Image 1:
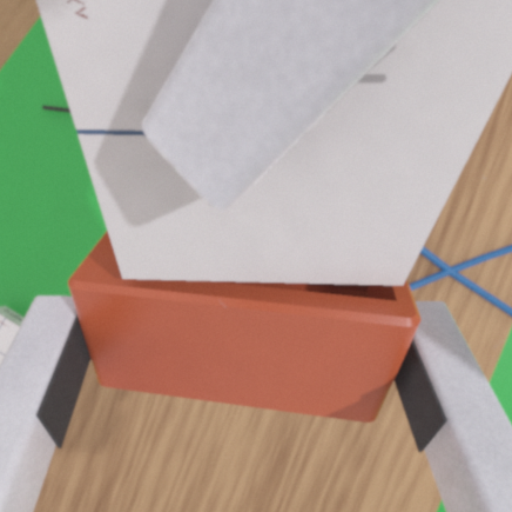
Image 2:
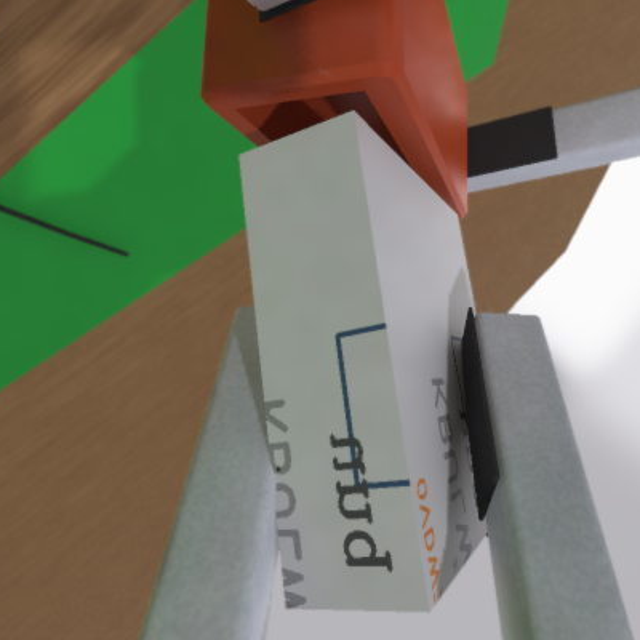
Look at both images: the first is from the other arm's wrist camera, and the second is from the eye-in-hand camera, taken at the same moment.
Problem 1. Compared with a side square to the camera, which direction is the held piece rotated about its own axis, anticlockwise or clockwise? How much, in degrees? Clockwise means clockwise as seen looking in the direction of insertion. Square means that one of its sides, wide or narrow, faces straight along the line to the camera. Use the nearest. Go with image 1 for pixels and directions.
Anticlockwise, 5 degrees

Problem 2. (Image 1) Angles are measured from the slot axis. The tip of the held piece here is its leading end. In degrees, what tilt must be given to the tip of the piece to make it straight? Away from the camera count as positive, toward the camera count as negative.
-11°

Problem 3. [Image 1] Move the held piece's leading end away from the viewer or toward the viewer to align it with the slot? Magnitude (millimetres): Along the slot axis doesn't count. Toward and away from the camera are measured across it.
Away, 2.8 mm

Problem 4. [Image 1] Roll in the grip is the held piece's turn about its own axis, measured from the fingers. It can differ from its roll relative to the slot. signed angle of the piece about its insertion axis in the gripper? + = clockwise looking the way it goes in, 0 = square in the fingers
-24°

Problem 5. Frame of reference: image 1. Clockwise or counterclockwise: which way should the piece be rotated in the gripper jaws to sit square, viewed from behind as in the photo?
Clockwise

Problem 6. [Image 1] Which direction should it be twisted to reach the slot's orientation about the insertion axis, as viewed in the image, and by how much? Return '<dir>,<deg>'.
clockwise,7

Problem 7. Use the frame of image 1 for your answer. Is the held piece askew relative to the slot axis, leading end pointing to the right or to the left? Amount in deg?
0 degrees
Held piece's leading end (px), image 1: (261, 248)
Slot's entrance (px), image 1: (260, 258)
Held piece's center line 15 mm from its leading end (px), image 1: (265, 192)
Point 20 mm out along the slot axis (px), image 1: (267, 178)
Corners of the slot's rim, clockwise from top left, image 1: (153, 224), (380, 246), (397, 301), (123, 271)
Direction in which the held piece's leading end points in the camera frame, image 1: [-0.01, 0.65, 0.76]
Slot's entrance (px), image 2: (358, 170)
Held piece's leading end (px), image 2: (371, 191)
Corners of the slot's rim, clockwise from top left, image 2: (234, 108), (364, 90), (437, 209), (355, 215)
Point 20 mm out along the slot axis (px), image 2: (355, 265)
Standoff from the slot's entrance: 4.6 mm
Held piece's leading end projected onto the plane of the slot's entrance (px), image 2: (371, 169)
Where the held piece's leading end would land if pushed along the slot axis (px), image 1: (259, 264)

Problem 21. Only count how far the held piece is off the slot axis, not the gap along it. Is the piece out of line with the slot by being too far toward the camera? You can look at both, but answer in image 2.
Yes

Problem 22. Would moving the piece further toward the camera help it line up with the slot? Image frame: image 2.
No
